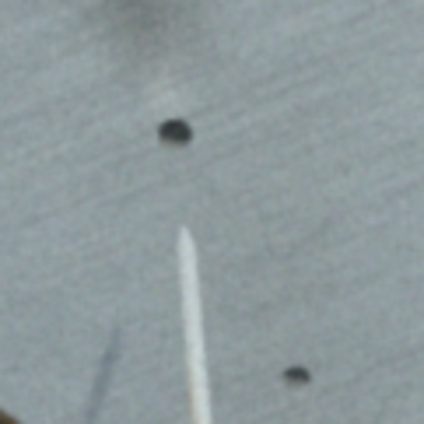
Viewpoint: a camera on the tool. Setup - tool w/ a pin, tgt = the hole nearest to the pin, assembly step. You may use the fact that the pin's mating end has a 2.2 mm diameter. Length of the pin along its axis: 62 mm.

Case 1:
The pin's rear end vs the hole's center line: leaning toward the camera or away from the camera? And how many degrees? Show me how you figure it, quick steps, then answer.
Tip at [184, 227]
30 mm back along its center line: [200, 412]
If it were straight, that would be at [200, 374]
The difference has a component of 40.4 px away from the camera
At about 6.86 px/mm, that's 40.4 / 6.86 = 5.9 mm
Its rear end leans asin(5.9 / 30) = 11° that way, so its tip points toward the camera
Answer: away, 11°

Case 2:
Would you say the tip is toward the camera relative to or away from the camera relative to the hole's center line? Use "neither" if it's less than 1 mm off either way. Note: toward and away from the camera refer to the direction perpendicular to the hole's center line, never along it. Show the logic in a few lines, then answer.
Tip at [184, 227], hole at [174, 134]
Gap along the axis ≈ 15.7 mm
Pushed straight in, it lands at [177, 166]
Its miss has a component of 32.0 px away from the camera
Scale that way ≈ 6.48 px/mm
Offset = 32.0 / 6.48 = 4.9 mm
Answer: away
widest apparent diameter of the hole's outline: 36 px
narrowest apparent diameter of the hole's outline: 32 px
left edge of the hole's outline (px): [156, 136]
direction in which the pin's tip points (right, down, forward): [-0.12, -0.77, 0.63]
